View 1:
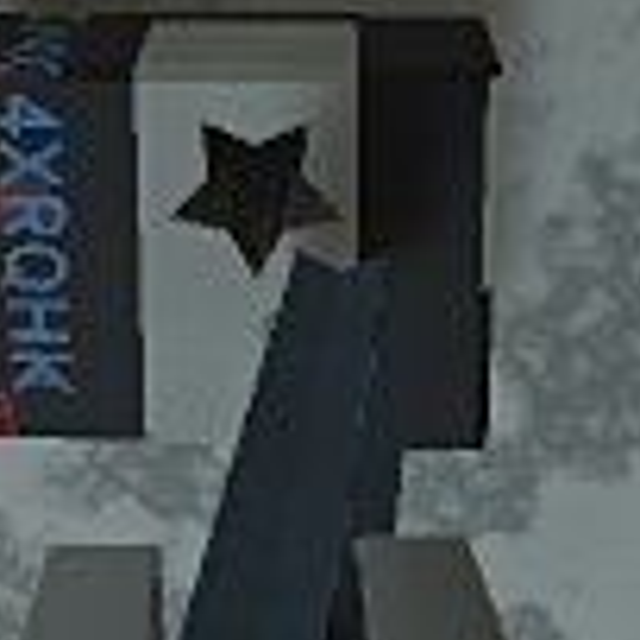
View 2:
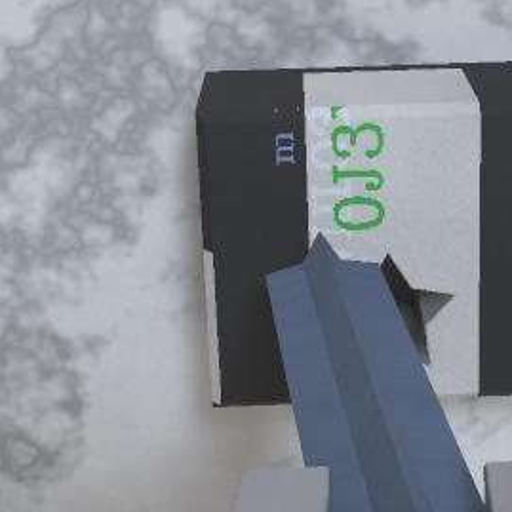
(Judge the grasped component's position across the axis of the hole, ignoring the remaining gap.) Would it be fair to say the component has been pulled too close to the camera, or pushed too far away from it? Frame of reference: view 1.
pushed

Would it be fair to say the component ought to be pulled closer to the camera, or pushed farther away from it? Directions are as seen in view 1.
pulled

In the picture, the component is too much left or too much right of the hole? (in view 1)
Too much right

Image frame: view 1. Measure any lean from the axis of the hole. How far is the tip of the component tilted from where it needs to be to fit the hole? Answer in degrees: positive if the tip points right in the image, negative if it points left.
+6°

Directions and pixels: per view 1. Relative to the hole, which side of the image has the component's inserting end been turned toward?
Right

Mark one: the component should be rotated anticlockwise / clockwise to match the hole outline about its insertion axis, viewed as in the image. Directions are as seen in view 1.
clockwise

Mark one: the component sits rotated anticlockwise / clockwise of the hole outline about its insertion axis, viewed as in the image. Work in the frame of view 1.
anticlockwise
